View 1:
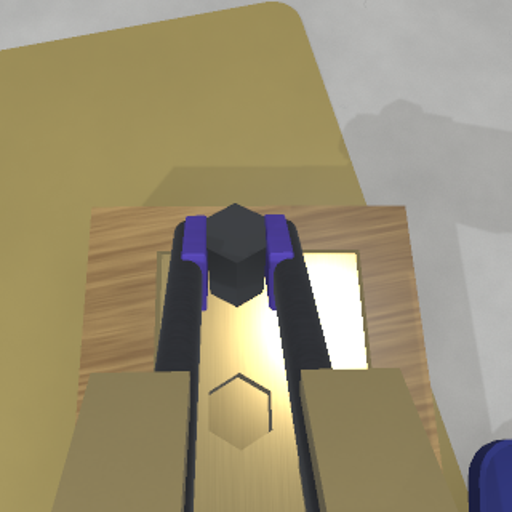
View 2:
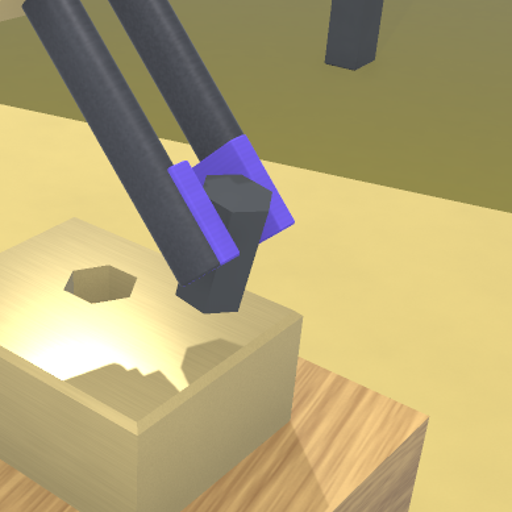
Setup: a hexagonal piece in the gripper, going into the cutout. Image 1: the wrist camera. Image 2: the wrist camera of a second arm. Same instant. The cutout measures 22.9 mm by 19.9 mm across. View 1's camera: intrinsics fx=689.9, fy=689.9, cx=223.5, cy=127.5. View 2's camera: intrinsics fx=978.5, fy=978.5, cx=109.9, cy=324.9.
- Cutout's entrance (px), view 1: (240, 410)
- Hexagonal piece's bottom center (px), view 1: (236, 278)
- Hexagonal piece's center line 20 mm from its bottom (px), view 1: (236, 250)
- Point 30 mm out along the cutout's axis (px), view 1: (245, 401)
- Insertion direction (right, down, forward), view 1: [-0.03, 0.45, 0.89]
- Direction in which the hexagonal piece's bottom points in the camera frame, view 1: [0.02, 0.60, 0.80]
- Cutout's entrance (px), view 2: (100, 283)
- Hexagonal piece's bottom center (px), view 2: (209, 292)
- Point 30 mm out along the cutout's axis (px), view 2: (99, 191)
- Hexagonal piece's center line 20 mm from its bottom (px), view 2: (226, 230)
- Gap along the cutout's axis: 1.2 cm
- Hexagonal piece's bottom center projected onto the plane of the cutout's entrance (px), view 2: (206, 331)
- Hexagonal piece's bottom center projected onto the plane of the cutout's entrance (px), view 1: (234, 287)

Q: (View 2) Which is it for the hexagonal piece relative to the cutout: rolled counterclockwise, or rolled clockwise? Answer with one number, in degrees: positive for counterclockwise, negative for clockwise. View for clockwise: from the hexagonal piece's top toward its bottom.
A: 0.0

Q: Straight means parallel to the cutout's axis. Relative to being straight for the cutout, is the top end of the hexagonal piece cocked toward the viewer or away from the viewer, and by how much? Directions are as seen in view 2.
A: Toward the viewer, 5.0°

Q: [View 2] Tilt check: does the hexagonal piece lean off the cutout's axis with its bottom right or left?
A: Left

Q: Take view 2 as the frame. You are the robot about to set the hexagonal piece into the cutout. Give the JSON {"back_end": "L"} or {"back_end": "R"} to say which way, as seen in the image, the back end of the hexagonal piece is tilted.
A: {"back_end": "R"}

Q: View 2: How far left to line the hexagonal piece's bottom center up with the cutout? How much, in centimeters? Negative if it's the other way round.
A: 3.1

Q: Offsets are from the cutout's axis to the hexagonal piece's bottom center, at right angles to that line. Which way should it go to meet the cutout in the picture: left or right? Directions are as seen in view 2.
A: Left

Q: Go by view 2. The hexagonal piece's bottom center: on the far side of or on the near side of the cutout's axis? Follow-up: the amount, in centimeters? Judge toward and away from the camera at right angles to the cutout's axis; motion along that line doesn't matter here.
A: Near side, 2.4 cm

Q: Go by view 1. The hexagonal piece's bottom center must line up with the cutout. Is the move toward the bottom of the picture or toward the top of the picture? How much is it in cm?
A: Down, 3.9 cm

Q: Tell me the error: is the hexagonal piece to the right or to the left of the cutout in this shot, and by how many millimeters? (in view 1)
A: To the left, 1 millimeter

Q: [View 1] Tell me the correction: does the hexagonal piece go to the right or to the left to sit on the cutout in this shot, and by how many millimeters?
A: To the right, 1 millimeter
